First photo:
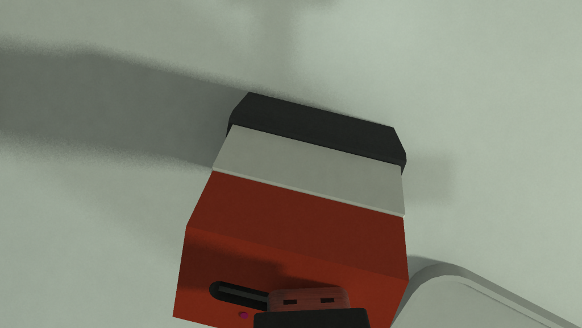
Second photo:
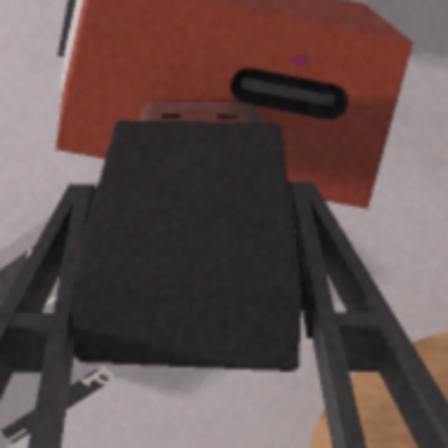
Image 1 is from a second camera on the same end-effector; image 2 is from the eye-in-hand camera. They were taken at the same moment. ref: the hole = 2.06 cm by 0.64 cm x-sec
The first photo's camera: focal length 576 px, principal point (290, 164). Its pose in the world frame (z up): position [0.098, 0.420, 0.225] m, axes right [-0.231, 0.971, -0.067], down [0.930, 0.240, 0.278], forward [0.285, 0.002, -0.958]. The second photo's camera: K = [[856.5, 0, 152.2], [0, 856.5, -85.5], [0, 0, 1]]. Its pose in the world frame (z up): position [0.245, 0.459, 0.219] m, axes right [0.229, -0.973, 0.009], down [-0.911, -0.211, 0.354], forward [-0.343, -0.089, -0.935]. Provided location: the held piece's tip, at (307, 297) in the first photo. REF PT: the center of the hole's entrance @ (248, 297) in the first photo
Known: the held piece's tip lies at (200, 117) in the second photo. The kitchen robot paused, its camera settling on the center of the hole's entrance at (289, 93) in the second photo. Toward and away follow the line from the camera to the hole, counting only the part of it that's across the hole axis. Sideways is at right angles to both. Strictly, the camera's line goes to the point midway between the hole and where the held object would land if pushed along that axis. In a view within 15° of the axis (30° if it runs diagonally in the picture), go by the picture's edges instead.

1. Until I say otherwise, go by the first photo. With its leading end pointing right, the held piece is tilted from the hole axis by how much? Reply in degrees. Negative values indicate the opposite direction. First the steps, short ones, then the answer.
Leading end at (307, 297)
10 mm back along its center line: (310, 323)
If it were straight, that would be at (303, 326)
The difference has a component of 5.7 px right
At about 4.37 px/mm, that's 5.7 / 4.37 = 1.3 mm
Its back end leans asin(1.3 / 10) = 7° that way, so its leading end points left
Answer: -7

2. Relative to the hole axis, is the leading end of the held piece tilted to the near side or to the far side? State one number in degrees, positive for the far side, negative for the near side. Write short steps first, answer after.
Leading end at (307, 297)
10 mm back along its center line: (310, 323)
If it were straight, that would be at (303, 326)
The difference has a component of 3.8 px to the near side
At about 3.22 px/mm, that's 3.8 / 3.22 = 1.2 mm
Its back end leans asin(1.2 / 10) = 7° that way, so its leading end points to the far side
Answer: 7

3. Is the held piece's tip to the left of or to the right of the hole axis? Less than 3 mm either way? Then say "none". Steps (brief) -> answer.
Leading end at (307, 297), hole at (248, 297)
Gap along the axis ≈ 1.7 mm
Pushed straight in, it lands at (308, 292)
Its miss has a component of 57.5 px right
Scale that way ≈ 4.0 px/mm
Offset = 57.5 / 4.0 = 14.4 mm
Answer: right

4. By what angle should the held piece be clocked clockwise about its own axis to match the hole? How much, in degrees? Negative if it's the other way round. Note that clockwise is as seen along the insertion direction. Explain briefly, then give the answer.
Across its leading end, its midline runs from (267, 299) to (347, 295)
Matched to the hole, that would run from (268, 290) to (346, 303)
So it's rolled about 14° counterclockwise
Answer: 14

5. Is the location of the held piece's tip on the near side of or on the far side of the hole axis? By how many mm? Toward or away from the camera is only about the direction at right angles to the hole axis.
near side, 5.7 mm

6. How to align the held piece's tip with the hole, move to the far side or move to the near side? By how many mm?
far side, 5.7 mm
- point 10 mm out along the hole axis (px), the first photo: (240, 326)
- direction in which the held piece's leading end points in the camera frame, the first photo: [-0.03, -0.40, 0.92]
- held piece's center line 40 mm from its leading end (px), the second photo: (189, 271)
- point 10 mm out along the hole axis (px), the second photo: (303, 116)
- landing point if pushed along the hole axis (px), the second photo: (199, 113)
